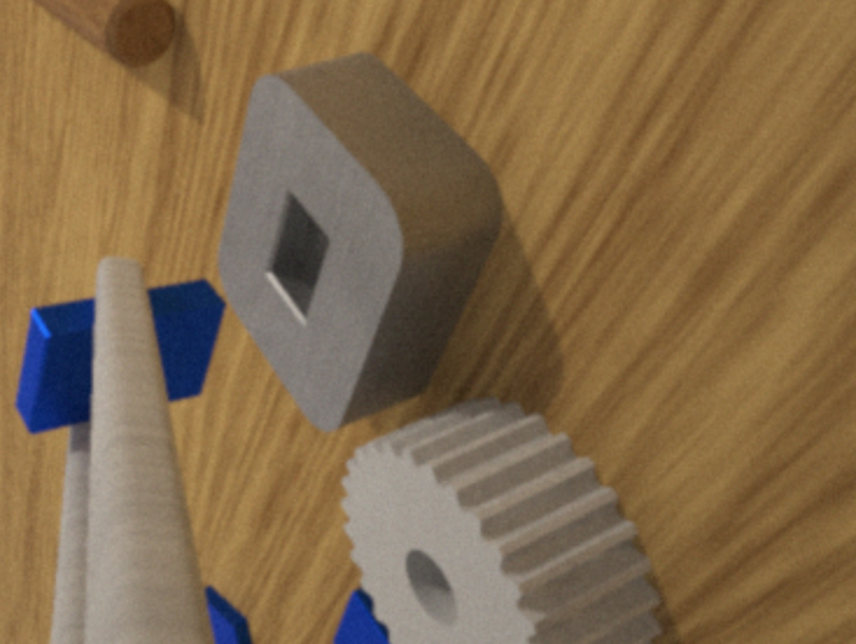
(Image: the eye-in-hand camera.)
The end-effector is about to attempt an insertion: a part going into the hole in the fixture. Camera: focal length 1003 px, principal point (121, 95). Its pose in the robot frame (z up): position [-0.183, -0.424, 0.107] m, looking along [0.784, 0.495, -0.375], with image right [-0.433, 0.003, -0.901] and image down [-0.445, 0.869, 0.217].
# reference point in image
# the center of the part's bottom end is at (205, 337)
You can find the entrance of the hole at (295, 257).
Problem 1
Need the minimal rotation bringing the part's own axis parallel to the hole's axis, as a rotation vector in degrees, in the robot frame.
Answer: [-11, 1, 0]
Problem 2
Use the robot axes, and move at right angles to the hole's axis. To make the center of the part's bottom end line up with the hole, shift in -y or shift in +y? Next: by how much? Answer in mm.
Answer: +y, 24.5 mm
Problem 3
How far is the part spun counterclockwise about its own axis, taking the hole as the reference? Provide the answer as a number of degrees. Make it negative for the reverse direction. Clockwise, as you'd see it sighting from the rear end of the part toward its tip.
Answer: 9.4
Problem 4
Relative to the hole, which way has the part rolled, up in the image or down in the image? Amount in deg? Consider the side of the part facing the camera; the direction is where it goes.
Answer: up, 9.4 deg
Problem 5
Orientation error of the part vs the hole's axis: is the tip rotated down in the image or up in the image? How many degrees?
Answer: down, 6.9 deg
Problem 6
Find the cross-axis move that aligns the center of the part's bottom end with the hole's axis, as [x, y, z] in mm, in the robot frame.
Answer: [32.6, 24.5, 0.0]
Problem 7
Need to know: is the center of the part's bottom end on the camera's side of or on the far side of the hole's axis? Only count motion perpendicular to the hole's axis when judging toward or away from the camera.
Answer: camera's side
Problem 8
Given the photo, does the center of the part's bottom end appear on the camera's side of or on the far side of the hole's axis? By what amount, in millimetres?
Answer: camera's side, 40.2 mm
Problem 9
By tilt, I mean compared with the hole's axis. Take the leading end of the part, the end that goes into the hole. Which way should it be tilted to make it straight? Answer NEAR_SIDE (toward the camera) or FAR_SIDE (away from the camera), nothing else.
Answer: NEAR_SIDE
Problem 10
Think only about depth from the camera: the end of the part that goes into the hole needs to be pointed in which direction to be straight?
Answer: Toward the camera
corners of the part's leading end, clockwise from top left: (208, 278), (228, 303), (203, 395), (184, 368)
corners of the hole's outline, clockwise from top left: (289, 192), (327, 239), (302, 321), (268, 273)
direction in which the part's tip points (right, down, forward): [0.88, -0.06, 0.47]
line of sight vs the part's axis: 59.1 deg
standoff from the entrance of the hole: 38.1 mm
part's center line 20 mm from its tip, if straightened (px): (56, 389)
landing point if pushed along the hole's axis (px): (444, 252)
